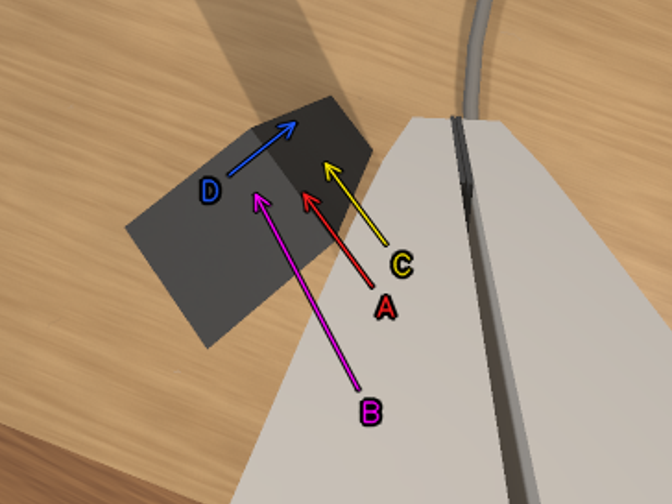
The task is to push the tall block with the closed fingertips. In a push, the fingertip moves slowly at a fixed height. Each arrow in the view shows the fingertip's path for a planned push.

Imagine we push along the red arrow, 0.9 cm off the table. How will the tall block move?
It slides, and turns clockwise by about 25° (seen from above).
